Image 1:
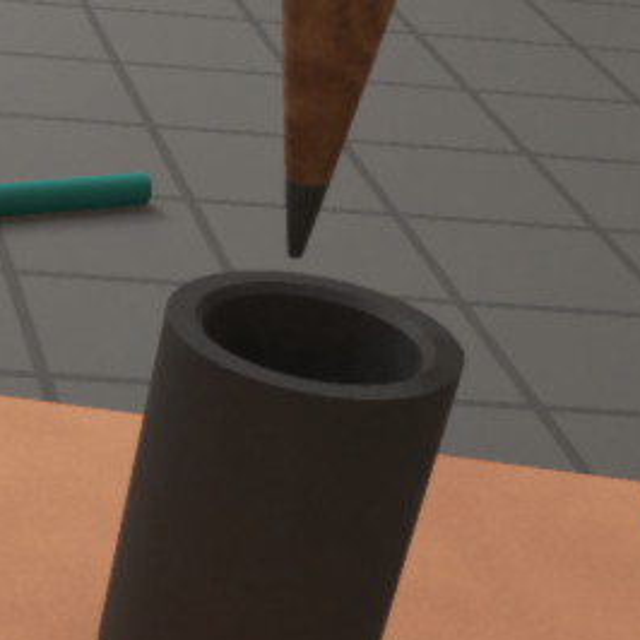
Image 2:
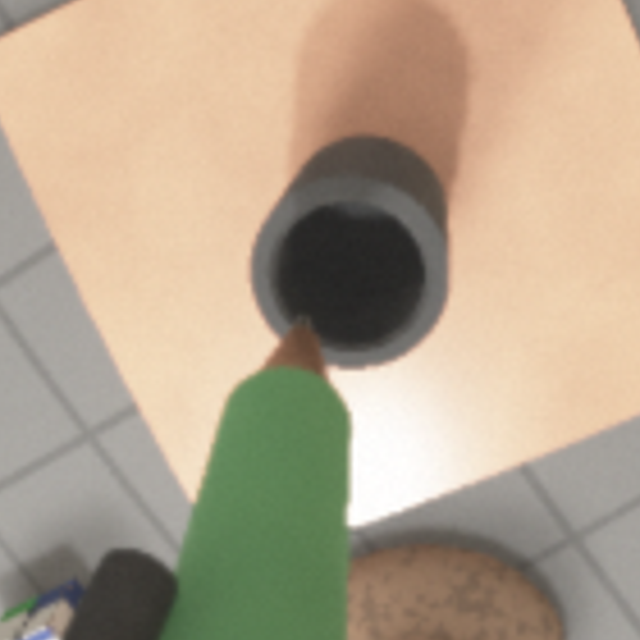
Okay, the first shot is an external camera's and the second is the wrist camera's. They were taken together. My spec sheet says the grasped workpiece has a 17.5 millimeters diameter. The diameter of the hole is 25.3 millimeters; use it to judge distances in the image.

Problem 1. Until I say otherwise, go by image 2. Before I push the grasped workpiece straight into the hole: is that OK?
No. Swing the grasped workpiece's tail end 4.0° left and 2.0° toward the camera, pivoting on its leading end. Move the grasped workpiece 4.7 mm right and 7.9 mm toward the camera. Then guide it straight in.
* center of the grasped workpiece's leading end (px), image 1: (294, 255)
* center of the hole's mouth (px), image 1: (314, 331)
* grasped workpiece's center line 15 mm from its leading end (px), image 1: (315, 130)
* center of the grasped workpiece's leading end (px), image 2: (304, 318)
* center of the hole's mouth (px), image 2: (349, 275)
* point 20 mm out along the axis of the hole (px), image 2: (338, 313)
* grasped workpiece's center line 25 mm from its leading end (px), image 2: (293, 383)
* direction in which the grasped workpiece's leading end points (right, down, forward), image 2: [-0.06, -0.15, 0.99]
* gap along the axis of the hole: 5.2 mm
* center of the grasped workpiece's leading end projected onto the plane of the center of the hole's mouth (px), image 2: (308, 309)
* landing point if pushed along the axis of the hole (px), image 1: (284, 297)
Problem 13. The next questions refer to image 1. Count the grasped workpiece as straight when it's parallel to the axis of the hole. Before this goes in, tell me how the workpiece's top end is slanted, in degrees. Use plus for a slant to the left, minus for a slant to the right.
+3.8°
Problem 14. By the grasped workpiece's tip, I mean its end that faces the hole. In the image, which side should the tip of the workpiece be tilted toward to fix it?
Left
